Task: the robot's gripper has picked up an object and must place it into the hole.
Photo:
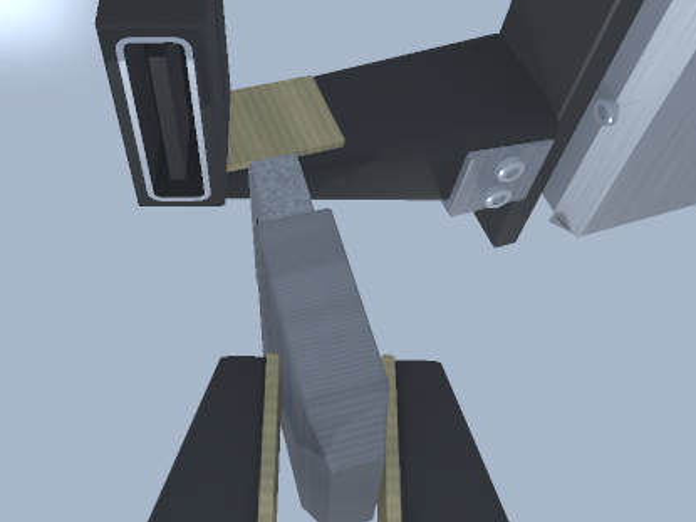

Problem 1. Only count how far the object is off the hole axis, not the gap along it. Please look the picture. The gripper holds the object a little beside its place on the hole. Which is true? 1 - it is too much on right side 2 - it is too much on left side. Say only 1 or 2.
1
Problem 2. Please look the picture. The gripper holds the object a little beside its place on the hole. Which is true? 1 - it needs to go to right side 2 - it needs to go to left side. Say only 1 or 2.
2
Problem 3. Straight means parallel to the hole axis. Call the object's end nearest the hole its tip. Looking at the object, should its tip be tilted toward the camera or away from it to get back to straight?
toward
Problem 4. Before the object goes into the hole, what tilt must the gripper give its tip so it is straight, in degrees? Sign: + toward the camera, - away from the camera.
+2°
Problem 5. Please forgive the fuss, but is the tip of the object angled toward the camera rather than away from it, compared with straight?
No
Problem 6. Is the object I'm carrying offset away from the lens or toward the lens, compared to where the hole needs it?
It's offset away from the lens.
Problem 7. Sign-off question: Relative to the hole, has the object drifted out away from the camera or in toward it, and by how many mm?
Out away from the camera, 20.2 mm
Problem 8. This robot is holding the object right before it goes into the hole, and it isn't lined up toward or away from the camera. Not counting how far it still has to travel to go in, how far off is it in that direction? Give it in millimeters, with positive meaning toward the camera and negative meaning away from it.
-20.2 mm
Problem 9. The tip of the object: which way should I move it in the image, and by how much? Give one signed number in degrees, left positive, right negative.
-14°
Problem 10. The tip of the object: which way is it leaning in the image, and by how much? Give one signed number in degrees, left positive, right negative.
14°
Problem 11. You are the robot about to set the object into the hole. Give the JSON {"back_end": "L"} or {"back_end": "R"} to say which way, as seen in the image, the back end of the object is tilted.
{"back_end": "R"}
